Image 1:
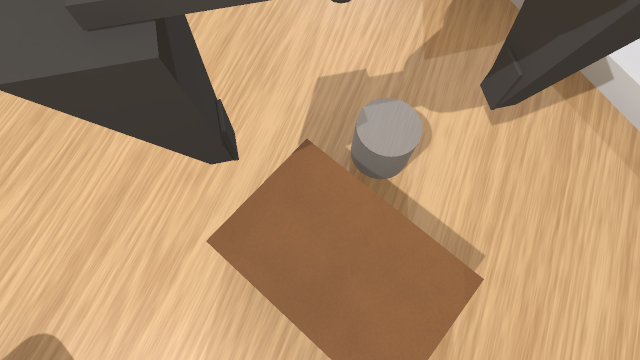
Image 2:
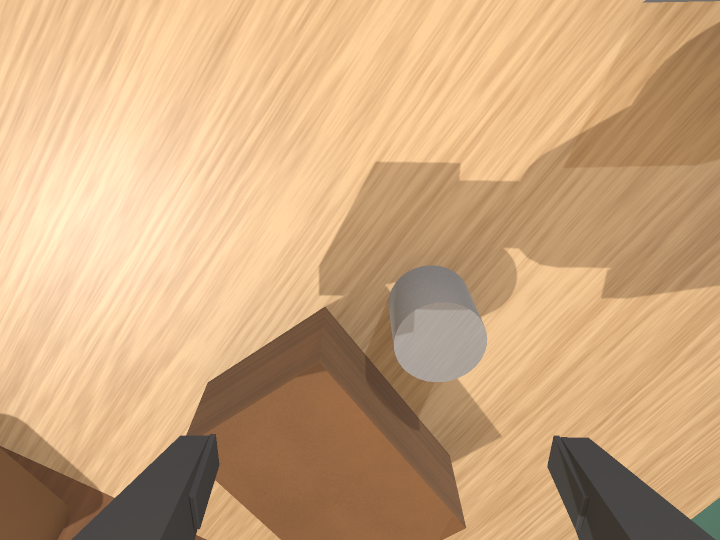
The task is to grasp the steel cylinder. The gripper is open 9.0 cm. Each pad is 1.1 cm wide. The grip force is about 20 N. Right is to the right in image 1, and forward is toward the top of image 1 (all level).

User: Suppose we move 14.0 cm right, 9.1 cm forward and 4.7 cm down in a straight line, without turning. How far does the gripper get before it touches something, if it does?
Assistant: All the way
